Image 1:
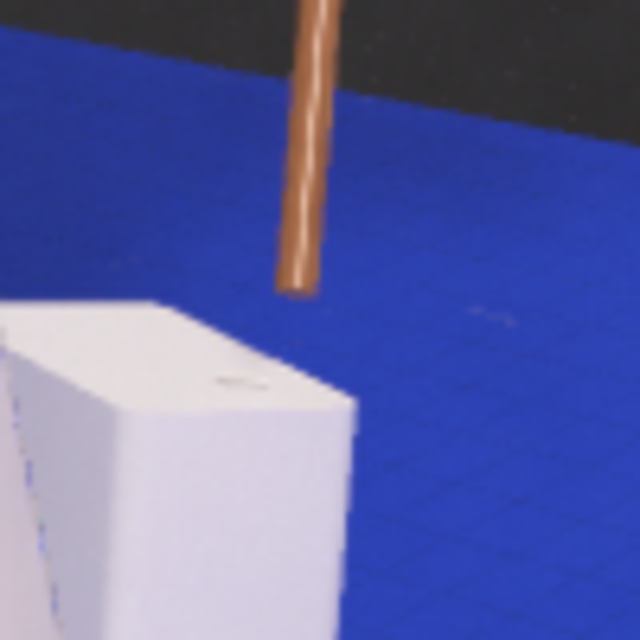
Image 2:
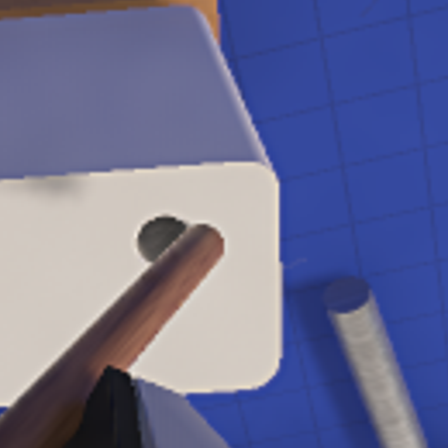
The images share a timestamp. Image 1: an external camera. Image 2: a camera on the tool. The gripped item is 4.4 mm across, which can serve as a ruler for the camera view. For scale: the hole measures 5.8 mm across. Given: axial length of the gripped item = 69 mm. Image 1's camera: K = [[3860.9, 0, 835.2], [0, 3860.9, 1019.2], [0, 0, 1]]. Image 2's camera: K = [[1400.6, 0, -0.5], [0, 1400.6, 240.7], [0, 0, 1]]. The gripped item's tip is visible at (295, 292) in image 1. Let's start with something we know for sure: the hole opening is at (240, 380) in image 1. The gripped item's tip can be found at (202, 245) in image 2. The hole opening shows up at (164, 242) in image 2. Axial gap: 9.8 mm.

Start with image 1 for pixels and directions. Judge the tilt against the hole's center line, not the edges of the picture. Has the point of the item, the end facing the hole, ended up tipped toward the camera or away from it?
Toward the camera

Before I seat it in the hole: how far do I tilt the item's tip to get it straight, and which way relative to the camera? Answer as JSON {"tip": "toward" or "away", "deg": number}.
{"tip": "away", "deg": 23}

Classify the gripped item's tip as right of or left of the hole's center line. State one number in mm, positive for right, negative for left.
5
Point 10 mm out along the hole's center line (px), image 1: (247, 284)
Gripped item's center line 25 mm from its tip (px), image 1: (316, 52)
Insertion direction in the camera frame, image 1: [-0.12, 0.93, 0.36]
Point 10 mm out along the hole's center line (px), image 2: (174, 287)
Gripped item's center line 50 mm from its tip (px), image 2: (26, 437)
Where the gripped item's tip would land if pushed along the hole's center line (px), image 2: (190, 204)
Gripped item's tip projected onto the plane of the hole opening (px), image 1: (288, 386)

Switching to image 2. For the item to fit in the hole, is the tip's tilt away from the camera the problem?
Yes

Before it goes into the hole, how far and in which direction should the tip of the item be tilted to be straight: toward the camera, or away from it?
16° toward the camera

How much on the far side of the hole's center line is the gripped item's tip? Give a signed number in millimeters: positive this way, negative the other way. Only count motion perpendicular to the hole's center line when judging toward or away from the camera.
-4

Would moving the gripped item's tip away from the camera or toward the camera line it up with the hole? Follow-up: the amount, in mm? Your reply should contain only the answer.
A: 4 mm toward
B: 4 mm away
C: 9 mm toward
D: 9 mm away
B
